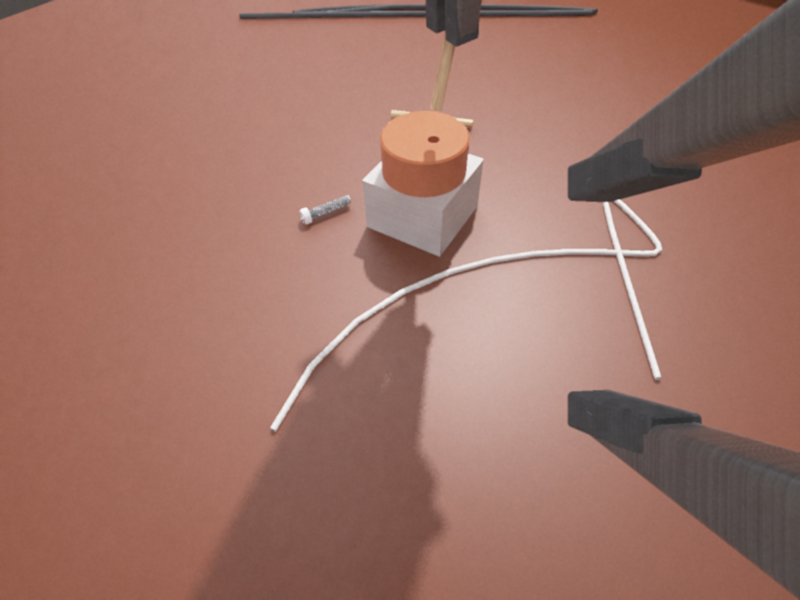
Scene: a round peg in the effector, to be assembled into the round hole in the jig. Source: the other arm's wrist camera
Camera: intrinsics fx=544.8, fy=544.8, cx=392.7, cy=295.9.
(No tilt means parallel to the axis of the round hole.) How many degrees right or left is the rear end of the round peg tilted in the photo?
9° right.
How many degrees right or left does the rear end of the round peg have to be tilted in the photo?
9° left.
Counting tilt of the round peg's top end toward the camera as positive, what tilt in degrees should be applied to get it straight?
4°
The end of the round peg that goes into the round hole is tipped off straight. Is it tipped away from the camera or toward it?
toward
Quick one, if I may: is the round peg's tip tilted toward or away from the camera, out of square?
Toward
